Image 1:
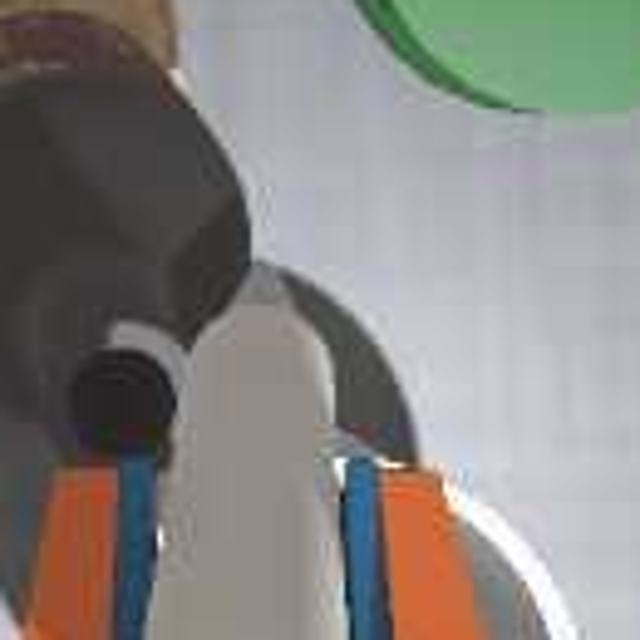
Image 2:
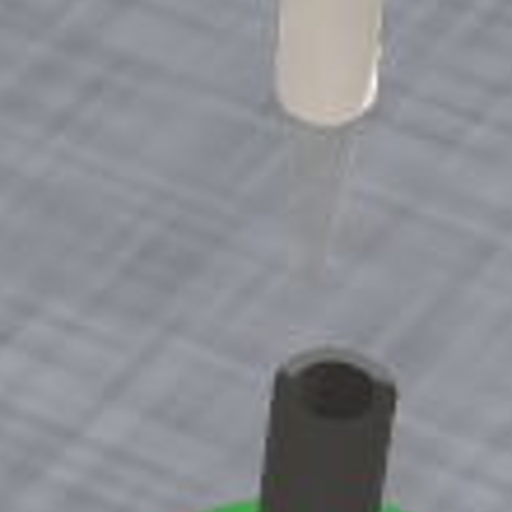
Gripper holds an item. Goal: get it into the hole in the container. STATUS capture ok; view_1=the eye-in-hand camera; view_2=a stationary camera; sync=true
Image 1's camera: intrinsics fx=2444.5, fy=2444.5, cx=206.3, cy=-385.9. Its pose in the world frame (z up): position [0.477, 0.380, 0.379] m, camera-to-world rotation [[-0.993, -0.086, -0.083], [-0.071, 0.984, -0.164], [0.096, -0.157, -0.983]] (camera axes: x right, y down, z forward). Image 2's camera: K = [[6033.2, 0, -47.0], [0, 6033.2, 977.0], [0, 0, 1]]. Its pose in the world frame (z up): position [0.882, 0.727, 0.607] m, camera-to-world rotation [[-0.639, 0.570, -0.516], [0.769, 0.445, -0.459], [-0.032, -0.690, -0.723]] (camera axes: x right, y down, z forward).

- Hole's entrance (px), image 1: (121, 403)
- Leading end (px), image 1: (265, 270)
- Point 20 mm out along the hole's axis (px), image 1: (140, 467)
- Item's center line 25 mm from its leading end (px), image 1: (261, 344)
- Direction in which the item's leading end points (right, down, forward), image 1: [0.04, 0.03, 1.00]
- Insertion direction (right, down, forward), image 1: [-0.11, 0.06, 0.99]
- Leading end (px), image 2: (311, 286)
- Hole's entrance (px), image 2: (334, 390)
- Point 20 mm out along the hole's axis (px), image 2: (352, 259)
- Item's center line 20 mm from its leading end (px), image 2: (319, 173)
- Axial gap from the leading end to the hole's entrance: 0 mm
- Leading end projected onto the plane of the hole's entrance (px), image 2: (311, 288)
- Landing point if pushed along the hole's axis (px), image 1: (264, 269)

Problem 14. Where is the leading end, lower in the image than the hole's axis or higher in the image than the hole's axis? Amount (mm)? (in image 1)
Higher, 11 mm

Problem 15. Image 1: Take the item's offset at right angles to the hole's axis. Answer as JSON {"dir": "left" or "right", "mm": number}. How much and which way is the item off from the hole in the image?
{"dir": "right", "mm": 13}

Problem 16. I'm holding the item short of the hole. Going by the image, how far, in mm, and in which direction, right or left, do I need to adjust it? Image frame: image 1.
13 mm, left

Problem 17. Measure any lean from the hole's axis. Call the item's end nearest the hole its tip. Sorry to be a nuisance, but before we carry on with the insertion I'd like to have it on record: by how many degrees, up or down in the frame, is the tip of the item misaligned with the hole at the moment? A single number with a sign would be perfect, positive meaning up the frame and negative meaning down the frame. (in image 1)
+2°

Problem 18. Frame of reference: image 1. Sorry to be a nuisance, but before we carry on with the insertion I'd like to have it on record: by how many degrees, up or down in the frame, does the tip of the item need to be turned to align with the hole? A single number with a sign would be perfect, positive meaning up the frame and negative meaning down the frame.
-2°

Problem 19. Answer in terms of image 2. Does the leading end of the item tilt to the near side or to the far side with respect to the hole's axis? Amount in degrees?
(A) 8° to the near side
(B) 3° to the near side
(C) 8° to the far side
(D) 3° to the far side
C

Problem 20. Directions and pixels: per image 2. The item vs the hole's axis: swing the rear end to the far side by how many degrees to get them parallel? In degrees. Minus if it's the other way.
8

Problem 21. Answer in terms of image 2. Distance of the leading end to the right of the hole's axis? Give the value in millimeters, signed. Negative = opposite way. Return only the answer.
-4

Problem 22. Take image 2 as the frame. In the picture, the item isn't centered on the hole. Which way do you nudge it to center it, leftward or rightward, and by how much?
Rightward, 4 mm
